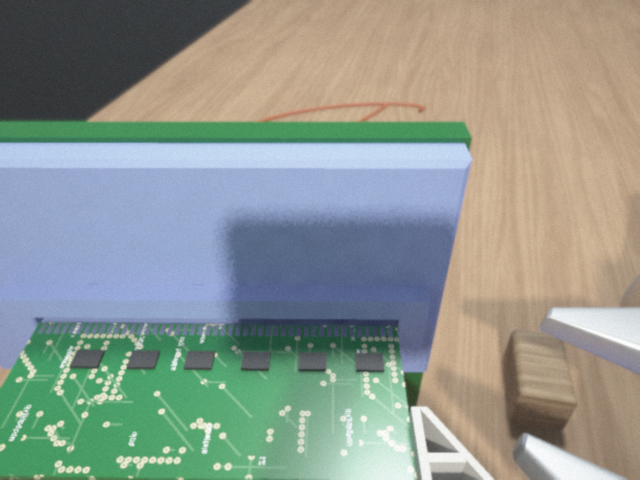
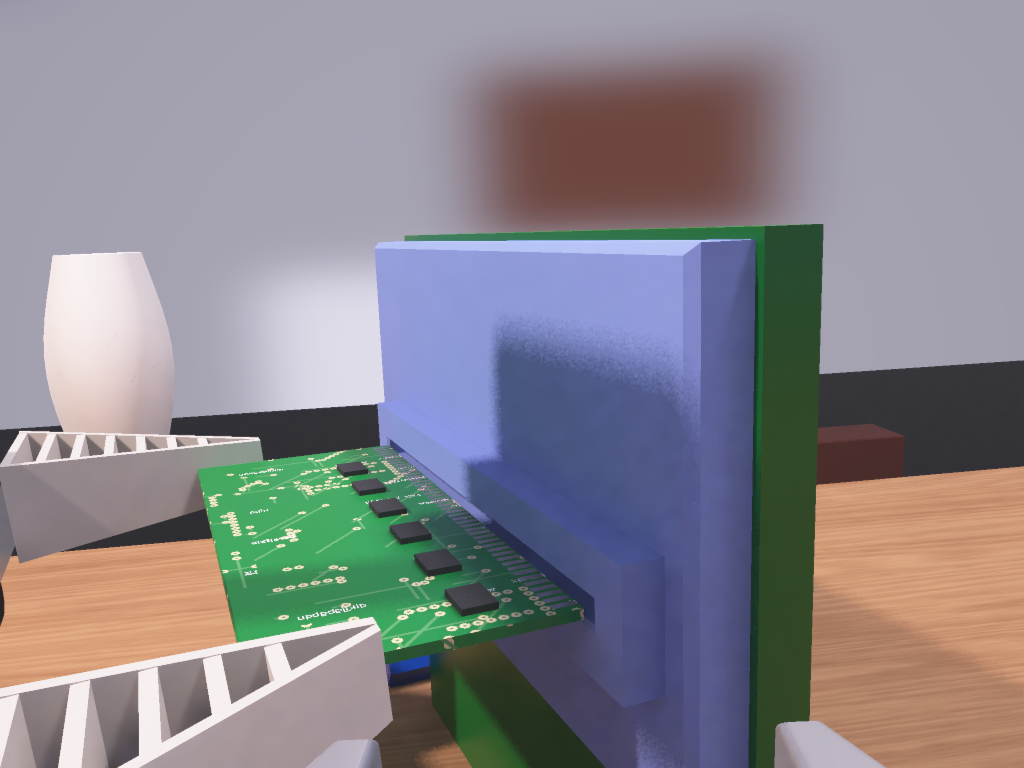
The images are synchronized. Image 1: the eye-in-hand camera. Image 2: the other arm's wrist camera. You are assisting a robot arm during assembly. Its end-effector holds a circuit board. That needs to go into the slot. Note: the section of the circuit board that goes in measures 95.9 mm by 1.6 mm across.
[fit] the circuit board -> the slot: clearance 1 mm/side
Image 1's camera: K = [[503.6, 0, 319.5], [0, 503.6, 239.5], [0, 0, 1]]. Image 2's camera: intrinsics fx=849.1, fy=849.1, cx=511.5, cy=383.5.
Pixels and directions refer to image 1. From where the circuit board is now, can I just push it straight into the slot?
Yes. It's lined up and straight, so slide it straight in.
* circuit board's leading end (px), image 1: [217, 325]
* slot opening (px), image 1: [216, 324]
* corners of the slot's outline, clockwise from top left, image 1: [35, 318], [397, 320], [395, 329], [40, 327]
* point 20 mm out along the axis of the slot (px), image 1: [201, 388]
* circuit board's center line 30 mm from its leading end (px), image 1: [193, 428]
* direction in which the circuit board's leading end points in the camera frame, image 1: [0.02, -0.63, 0.78]
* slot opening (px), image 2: [460, 506]
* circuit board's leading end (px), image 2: [459, 507]
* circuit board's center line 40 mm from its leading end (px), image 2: [224, 544]
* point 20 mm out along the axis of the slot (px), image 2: [350, 525]
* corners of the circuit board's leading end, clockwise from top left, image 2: [391, 447], [576, 600], [576, 611], [392, 454]
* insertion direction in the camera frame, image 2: [0.92, -0.11, 0.39]
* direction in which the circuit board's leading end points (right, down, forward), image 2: [0.92, -0.10, 0.38]
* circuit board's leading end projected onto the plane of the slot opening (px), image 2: [461, 506]
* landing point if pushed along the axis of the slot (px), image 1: [217, 324]
